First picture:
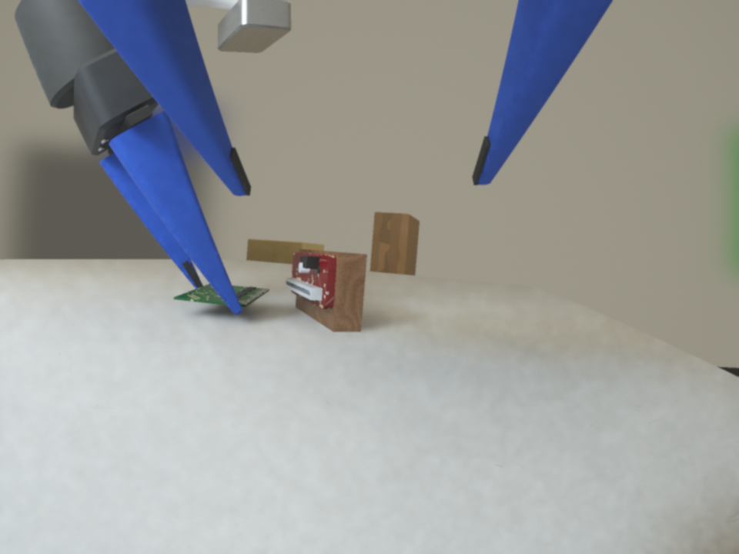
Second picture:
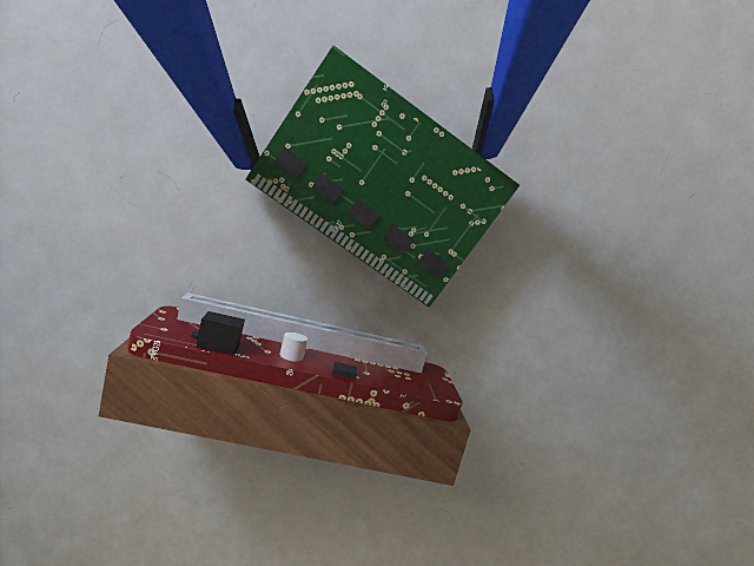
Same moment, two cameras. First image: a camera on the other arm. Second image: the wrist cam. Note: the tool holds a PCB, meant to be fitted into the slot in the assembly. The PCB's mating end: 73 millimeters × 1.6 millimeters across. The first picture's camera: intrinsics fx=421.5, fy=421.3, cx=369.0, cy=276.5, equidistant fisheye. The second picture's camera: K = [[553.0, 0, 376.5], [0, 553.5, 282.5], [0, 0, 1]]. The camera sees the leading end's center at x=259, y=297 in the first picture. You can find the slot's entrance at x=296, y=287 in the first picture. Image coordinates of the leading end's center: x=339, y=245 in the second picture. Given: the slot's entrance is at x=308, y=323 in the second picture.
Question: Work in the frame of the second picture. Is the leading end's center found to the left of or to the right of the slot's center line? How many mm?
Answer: right, 4.0 mm
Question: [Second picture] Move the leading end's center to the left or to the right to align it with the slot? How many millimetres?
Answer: left, 4.0 mm
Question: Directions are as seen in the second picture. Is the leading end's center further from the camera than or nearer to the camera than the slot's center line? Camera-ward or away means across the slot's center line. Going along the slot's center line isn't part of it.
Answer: further
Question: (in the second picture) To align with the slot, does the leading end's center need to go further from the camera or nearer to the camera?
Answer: nearer
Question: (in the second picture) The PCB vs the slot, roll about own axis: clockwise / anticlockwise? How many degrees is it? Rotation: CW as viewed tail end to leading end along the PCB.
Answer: clockwise, 3°
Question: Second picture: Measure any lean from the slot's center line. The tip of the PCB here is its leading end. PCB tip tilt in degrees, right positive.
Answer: -21
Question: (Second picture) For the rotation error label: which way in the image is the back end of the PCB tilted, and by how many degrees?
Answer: Right, 21°
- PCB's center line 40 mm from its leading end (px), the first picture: x=206, y=291
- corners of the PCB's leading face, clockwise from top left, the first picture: x=246, y=304, x=269, y=289, x=269, y=291, x=246, y=306
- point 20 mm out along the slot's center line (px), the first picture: x=268, y=286
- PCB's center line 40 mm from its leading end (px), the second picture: x=411, y=142
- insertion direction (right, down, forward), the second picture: [-0.25, 0.95, 0.19]
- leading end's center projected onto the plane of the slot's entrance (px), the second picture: x=321, y=318
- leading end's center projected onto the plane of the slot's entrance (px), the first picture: x=294, y=298
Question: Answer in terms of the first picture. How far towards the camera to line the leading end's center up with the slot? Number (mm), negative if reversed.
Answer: 5.1
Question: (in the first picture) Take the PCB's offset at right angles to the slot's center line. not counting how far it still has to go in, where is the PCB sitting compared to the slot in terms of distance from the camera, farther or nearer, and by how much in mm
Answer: farther, 5.1 mm
